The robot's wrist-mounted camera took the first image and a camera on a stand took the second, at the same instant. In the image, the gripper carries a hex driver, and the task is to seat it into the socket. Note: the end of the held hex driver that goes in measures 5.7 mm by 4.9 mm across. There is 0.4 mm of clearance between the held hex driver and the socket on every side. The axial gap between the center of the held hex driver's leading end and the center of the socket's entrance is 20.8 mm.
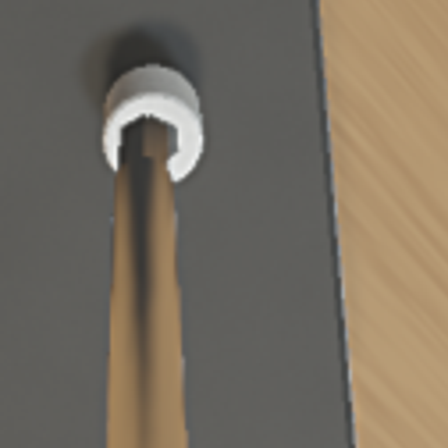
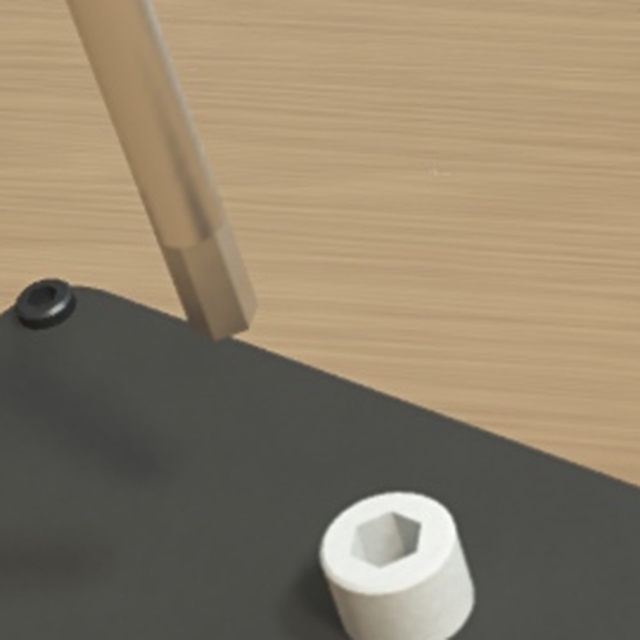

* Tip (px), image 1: (143, 139)
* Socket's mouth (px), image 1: (152, 141)
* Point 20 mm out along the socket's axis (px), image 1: (154, 229)
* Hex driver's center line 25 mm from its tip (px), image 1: (144, 265)
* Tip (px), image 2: (226, 320)
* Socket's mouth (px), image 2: (385, 539)
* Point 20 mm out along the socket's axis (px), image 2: (326, 360)
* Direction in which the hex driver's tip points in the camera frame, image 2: [0.32, 0.73, 0.60]
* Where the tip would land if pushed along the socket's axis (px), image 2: (291, 502)
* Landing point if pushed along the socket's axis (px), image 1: (142, 56)
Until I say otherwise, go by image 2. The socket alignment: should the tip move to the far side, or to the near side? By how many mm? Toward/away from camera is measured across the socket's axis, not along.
8 mm to the near side
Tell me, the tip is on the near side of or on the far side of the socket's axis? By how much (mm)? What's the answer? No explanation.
8 mm to the far side
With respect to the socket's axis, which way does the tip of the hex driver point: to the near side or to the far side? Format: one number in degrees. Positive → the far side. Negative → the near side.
-1
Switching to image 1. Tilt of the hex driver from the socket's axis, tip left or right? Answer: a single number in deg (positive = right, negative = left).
0
